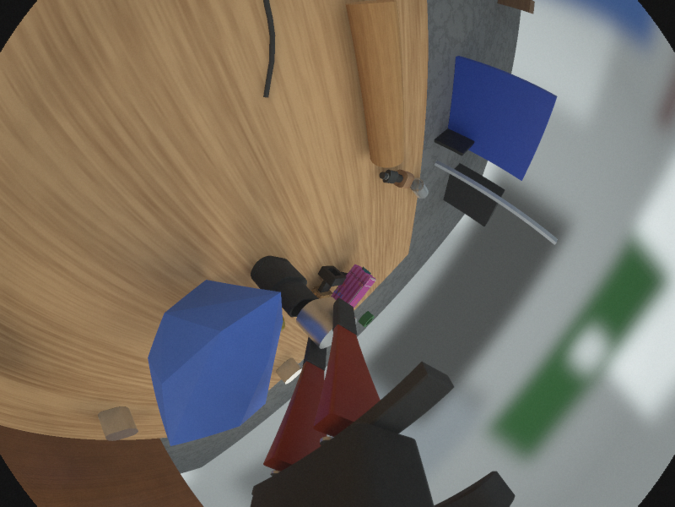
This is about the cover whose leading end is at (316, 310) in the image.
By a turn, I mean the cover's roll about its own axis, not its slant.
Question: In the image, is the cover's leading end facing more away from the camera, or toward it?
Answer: away
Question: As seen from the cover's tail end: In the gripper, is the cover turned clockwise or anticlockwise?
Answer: anticlockwise
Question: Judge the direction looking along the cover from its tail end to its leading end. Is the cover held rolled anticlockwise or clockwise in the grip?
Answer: anticlockwise
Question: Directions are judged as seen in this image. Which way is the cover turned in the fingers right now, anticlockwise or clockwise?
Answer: anticlockwise
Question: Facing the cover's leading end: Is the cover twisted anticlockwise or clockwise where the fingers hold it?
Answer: clockwise
